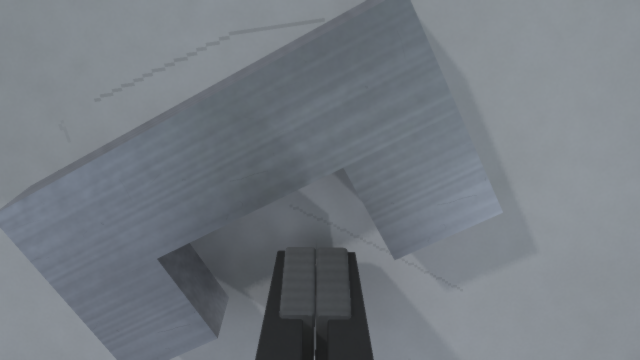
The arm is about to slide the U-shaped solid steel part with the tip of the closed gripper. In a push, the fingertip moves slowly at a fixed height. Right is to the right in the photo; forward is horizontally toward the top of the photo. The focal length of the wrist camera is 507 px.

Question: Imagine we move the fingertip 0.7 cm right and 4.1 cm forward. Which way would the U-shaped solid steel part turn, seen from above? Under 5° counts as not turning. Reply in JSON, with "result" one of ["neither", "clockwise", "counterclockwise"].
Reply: {"result": "counterclockwise"}

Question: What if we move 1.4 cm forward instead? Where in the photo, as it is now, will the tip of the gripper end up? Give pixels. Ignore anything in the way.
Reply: [315, 233]

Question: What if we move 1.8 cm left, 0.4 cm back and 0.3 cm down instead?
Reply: [236, 296]
